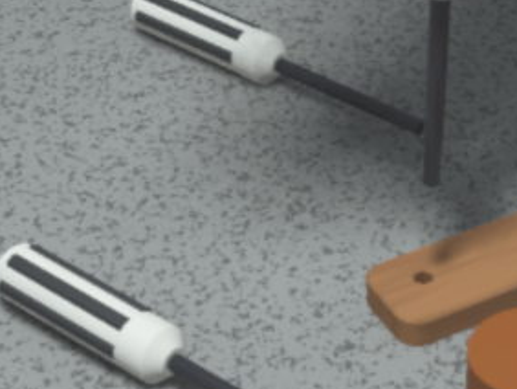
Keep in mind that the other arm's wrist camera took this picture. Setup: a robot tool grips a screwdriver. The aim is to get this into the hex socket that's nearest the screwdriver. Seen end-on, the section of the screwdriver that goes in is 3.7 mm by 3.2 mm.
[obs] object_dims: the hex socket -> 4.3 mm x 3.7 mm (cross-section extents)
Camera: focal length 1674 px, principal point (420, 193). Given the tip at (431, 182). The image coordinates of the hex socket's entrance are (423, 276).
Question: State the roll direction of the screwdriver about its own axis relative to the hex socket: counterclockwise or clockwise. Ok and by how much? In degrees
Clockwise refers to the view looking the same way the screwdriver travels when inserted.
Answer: Can't tell exactly from this view: somewhere between 10° clockwise and 26° counterclockwise. A closer look or another angle would help.
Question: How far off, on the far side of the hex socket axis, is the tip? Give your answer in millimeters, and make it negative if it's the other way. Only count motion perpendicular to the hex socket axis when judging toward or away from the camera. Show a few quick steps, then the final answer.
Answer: Tip at (431, 182), hex socket at (423, 276)
Gap along the axis ≈ 25.2 mm
Pushed straight in, it lands at (430, 283)
Its miss has a component of 7.6 px closer to the camera
Scale that way ≈ 3.21 px/mm
Offset = 7.6 / 3.21 = 2.4 mm
Answer: -2.4
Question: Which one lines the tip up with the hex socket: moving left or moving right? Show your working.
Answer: Tip at (431, 182), hex socket at (423, 276)
Gap along the axis ≈ 25.2 mm
Pushed straight in, it lands at (430, 283)
Its miss has a component of 6.8 px right
Scale that way ≈ 4.98 px/mm
Offset = 6.8 / 4.98 = 1.4 mm
Answer: left
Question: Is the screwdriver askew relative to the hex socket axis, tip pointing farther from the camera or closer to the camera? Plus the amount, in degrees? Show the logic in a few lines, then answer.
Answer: If it were straight, the screwdriver would be seen about 53° from end-on
It's seen about 52° from end-on
Its top leans 53 - 52 = 1° closer to the camera, so its tip points farther from the camera
Answer: farther, 1°
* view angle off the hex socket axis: 50°
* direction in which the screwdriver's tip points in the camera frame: [-0.03, 0.78, 0.62]
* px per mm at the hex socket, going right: 5.0
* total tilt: 2°
